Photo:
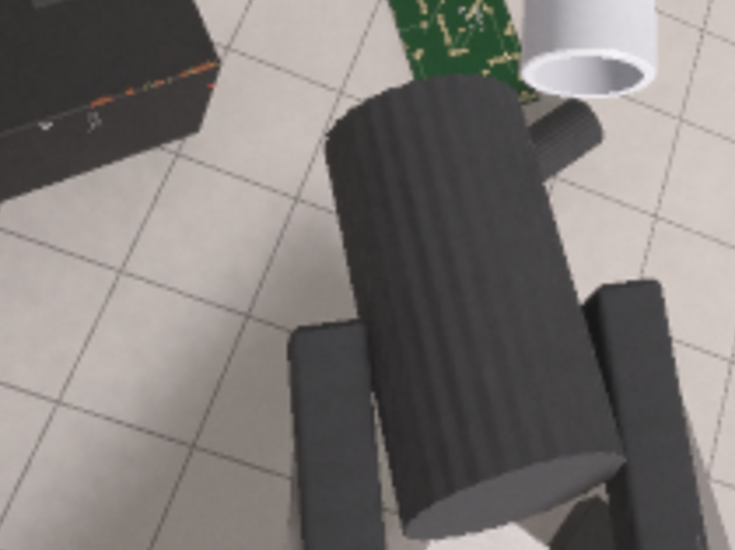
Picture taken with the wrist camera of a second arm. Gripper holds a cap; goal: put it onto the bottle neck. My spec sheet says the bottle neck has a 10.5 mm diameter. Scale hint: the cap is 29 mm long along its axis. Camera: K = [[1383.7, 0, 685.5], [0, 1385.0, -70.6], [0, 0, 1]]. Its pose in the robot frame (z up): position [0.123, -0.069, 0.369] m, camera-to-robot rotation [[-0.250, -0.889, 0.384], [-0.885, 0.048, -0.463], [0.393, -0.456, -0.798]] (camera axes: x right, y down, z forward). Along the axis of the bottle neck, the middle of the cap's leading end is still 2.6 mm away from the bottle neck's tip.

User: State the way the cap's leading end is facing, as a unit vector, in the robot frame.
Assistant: [0.99, 0.00, -0.17]
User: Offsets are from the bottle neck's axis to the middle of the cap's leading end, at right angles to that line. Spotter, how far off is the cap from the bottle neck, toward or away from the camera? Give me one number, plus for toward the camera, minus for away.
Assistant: -5.6 mm
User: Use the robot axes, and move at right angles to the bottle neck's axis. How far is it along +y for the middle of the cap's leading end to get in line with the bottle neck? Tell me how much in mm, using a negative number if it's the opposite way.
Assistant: -10.2
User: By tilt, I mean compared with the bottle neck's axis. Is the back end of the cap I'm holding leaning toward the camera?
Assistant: Yes.
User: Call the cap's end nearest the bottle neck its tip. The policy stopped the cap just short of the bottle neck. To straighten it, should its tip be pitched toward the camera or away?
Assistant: Its tip should be pitched toward the camera.
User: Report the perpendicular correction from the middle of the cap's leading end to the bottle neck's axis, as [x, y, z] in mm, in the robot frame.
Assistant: [-3.0, -10.2, 8.8]
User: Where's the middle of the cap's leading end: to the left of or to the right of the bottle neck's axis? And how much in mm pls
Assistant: left, 12.6 mm
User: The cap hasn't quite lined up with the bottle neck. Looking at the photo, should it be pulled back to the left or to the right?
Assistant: It should be pulled back to the right.
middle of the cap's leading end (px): (423, 126)
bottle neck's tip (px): (588, 76)
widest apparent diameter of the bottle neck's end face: 135 px
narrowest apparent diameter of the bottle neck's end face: 47 px
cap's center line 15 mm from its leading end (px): (467, 303)
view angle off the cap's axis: 64°
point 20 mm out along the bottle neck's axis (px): (582, 340)
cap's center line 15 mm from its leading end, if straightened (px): (409, 319)
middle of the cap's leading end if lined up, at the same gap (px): (587, 108)
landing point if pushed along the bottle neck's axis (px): (425, 94)
